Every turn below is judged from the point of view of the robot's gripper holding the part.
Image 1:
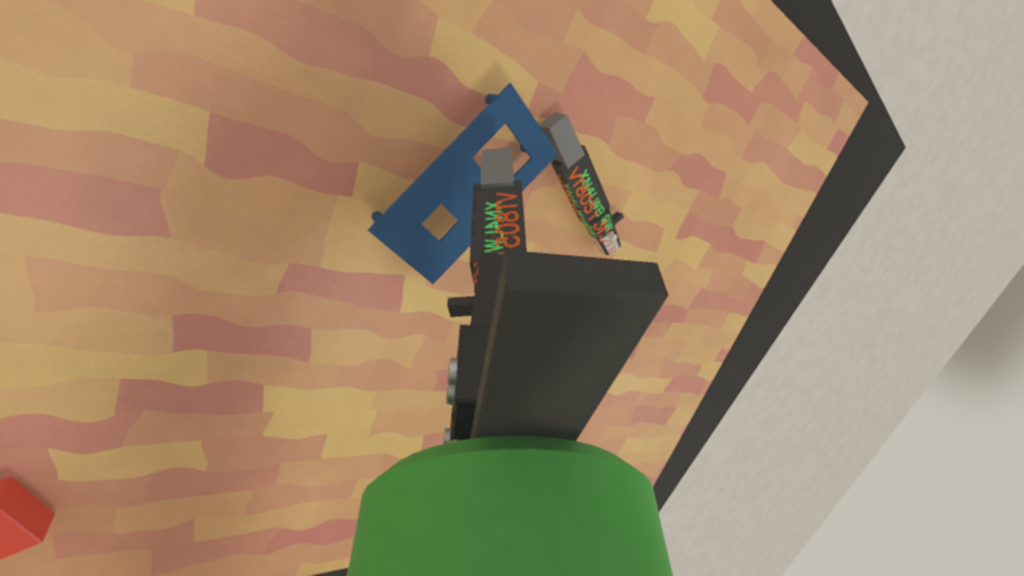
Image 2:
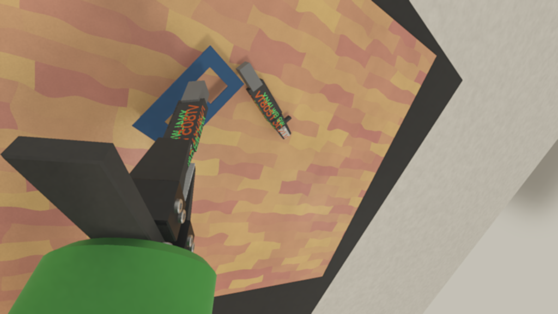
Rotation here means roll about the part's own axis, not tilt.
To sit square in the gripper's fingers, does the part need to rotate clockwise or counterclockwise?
clockwise

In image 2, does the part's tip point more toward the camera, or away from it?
away
